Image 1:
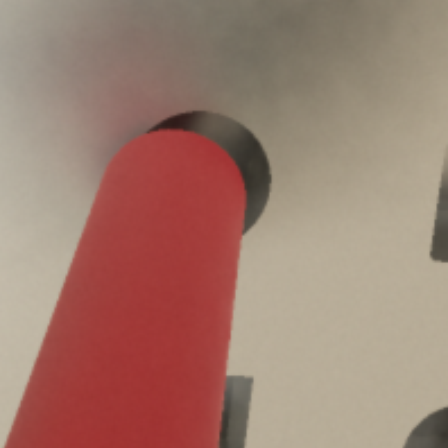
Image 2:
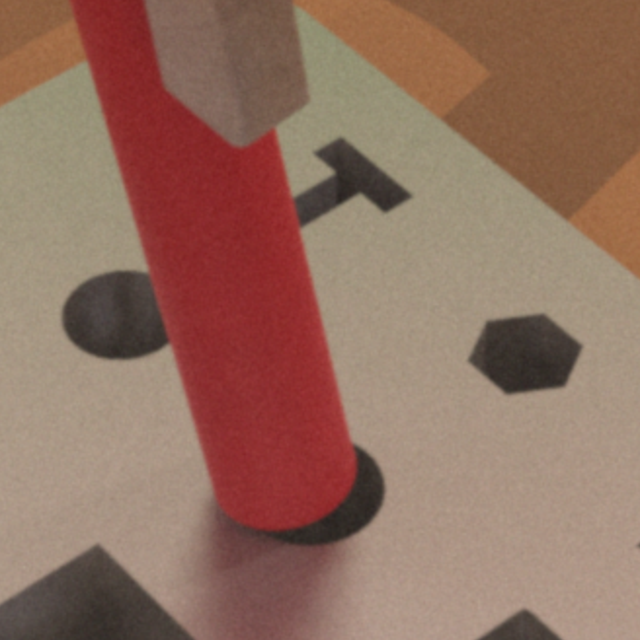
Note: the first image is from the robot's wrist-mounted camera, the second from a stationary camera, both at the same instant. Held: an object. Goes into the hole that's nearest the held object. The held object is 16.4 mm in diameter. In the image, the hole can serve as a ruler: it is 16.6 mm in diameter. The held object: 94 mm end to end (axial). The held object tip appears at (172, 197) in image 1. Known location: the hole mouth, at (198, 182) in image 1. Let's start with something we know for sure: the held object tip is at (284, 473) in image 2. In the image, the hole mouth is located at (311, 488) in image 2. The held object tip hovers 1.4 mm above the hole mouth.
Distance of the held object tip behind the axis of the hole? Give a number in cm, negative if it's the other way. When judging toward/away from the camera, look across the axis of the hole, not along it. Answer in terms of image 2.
0.12
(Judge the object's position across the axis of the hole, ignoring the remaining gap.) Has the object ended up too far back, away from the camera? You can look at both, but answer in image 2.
Yes
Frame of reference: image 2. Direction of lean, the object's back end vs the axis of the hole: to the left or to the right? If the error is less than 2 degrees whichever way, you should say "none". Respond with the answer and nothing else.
left
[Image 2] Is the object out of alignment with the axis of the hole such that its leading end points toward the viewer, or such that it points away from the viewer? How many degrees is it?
toward, 1 degree
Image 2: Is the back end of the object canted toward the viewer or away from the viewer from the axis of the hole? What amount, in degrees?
away, 1 degree
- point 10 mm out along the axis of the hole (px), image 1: (201, 210)
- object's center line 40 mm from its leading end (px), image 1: (128, 387)
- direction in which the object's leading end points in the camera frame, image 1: [-0.02, -0.28, 0.96]
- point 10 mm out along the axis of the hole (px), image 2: (309, 430)
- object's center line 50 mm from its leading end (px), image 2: (198, 153)
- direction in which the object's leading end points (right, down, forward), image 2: [0.17, 0.68, 0.72]
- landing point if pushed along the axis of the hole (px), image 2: (284, 481)
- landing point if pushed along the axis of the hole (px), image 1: (172, 193)
